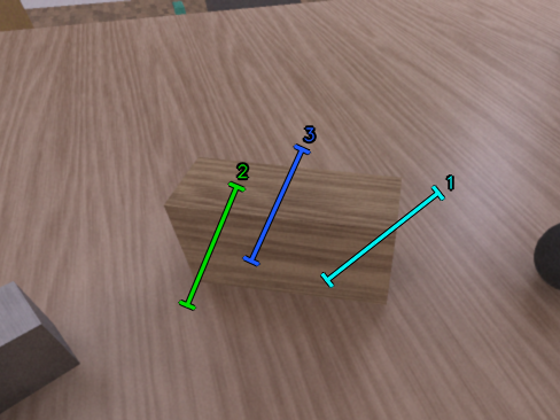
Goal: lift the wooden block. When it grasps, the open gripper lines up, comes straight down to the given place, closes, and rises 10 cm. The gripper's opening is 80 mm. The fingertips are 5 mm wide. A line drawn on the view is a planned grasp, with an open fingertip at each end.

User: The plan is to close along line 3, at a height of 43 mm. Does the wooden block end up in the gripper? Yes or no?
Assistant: Yes
